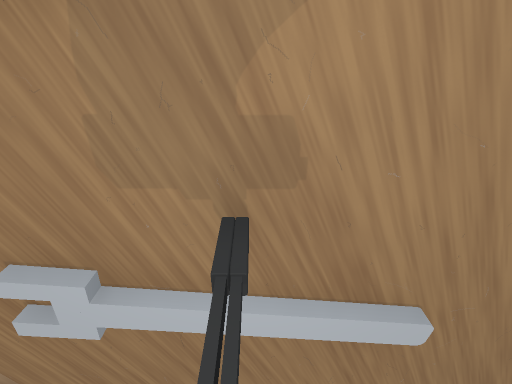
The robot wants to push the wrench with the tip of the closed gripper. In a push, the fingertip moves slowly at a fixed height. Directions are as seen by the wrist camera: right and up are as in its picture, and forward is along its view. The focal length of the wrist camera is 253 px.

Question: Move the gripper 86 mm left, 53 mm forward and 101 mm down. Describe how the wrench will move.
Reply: It slides, and turns counterclockwise by about 20° (seen from above).

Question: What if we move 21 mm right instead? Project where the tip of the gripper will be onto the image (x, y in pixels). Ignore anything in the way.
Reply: (271, 226)

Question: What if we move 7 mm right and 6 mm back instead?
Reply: (247, 227)
